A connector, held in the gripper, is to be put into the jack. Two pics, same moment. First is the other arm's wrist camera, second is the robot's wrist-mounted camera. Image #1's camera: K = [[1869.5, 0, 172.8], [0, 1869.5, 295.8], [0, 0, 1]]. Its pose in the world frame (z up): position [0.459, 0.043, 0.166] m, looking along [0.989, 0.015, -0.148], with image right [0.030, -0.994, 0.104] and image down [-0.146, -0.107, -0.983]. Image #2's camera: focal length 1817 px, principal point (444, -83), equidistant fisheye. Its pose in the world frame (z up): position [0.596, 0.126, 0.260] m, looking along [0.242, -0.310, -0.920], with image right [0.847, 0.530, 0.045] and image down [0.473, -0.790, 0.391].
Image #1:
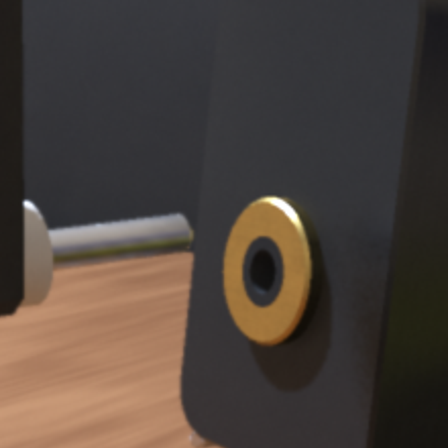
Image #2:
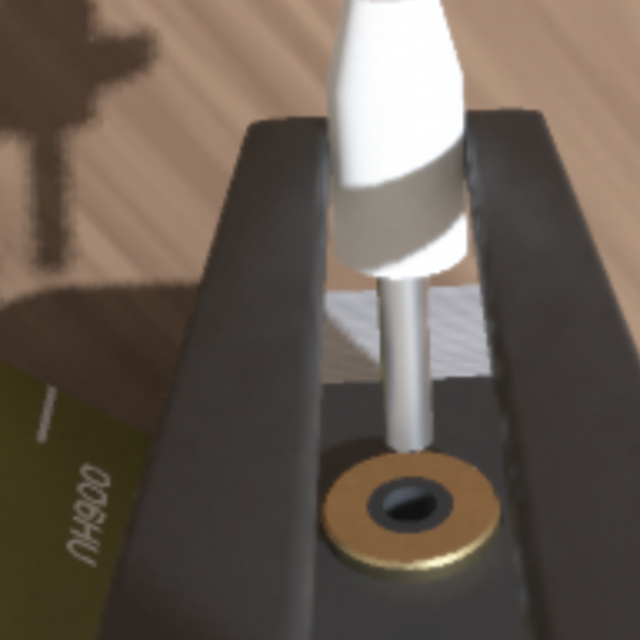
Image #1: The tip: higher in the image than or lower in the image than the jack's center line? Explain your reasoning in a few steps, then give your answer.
Tip at (185, 232), jack at (262, 271)
Gap along the axis ≈ 10.1 mm
Pushed straight in, it lands at (265, 235)
Its miss has a component of 36.3 px up in the image
Scale that way ≈ 9.46 px/mm
Offset = 36.3 / 9.46 = 3.8 mm
So: Higher
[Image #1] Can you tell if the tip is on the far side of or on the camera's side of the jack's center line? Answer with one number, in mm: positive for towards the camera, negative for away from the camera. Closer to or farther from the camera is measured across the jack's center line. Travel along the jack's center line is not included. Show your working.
Image #1: tip at (185, 232), jack at (262, 271)
Image #2: tip at (409, 444), jack at (410, 505)
Let g be the gap along the axis, d the offset away from image #1's camera, and s the offset downward in image #1
s ≈ -3.8 mm
In image #1 it looks 8.1 mm out along the axis: 0.81 g + 0.58 d + 0.01 s = 8.1
In image #2 it looks 0.2 mm across the axis (right is positive): 0.99 d - 0.14 s = 0.2
Solving: g = 10.3 mm, d = -0.3 mm
So: 0.3
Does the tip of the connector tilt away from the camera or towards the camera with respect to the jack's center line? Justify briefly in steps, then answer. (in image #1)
If it were straight, the connector would be seen about 57° from end-on
It's seen about 59° from end-on
Its tail end leans 59 - 57 = 2° away from the camera, so its tip points towards the camera
So: Towards
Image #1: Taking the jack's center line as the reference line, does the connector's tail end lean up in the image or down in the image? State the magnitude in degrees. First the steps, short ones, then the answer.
Tip at (185, 232)
10 mm back along its center line: (100, 244)
If it were straight, that would be at (101, 230)
The difference has a component of 13.8 px down in the image
At about 10.01 px/mm, that's 13.8 / 10.01 = 1.4 mm
Its tail end leans asin(1.4 / 10) = 8° that way, so its tip points up in the image
So: Down, 8 degrees
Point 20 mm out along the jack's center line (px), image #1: (100, 268)
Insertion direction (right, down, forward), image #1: [0.84, 0.01, 0.54]
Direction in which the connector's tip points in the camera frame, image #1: [0.85, -0.13, 0.51]
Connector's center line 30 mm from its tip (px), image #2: (394, 105)
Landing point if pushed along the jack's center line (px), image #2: (414, 534)
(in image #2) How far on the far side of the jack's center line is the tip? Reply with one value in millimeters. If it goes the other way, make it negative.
-3.8
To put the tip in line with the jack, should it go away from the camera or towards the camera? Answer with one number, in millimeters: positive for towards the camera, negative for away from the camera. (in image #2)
-3.8
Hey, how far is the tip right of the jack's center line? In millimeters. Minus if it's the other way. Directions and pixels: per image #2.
0.2
